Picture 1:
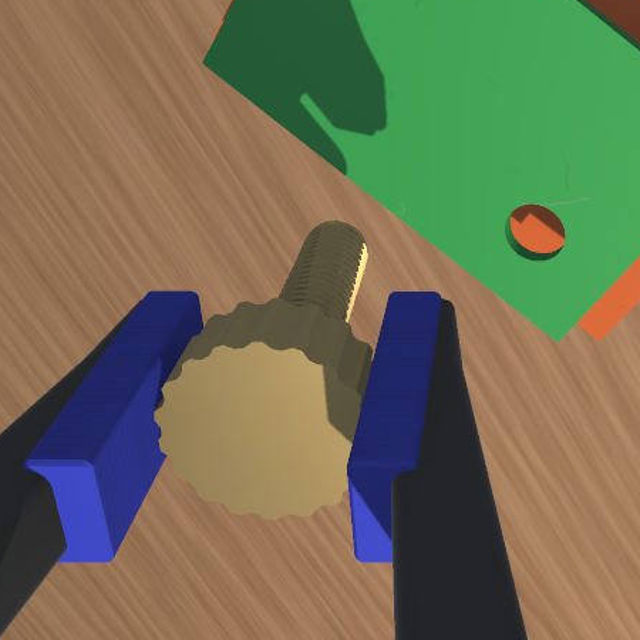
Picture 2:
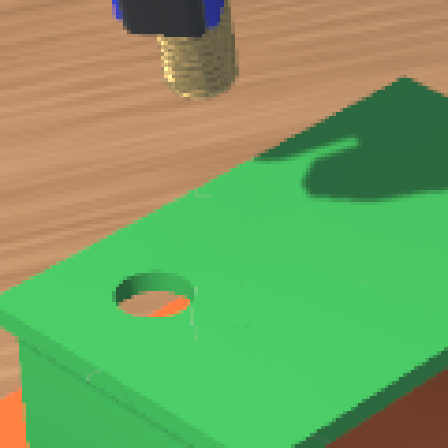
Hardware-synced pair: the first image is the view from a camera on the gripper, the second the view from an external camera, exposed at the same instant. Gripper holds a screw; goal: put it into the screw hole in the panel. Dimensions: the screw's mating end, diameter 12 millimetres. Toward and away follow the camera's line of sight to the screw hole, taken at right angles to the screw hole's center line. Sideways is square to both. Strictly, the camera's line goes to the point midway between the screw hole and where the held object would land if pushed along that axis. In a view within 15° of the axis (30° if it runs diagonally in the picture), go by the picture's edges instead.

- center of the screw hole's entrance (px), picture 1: (534, 233)
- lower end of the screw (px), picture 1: (337, 248)
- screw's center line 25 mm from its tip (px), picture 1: (310, 317)
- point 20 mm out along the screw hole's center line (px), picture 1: (505, 279)
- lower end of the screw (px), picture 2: (201, 74)
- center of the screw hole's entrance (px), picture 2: (154, 294)
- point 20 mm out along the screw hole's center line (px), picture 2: (147, 183)
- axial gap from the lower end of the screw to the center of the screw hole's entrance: 2.0 cm
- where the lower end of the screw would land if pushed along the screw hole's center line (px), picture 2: (205, 179)
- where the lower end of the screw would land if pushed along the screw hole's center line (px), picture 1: (379, 207)
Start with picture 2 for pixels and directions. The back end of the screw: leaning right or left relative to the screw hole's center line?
left
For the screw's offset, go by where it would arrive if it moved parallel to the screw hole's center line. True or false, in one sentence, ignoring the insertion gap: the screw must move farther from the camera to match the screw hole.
False, it must not move farther from the camera.
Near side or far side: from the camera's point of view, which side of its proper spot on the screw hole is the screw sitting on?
Far side
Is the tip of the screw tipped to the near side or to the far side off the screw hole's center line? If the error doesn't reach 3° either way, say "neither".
far side
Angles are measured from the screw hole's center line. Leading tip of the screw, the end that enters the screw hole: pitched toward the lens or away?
Away
